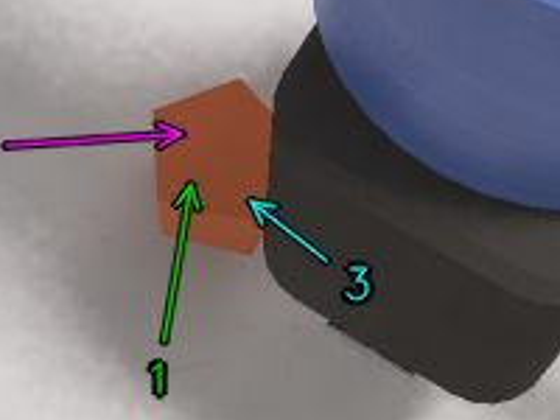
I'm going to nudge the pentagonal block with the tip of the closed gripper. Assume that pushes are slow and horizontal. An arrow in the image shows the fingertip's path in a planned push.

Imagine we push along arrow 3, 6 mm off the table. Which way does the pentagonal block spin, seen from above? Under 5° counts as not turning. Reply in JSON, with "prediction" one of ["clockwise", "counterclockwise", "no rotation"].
{"prediction": "no rotation"}

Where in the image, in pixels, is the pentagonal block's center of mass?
[220, 168]

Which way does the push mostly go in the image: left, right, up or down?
left

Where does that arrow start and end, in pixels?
From [326, 260] to [251, 201]
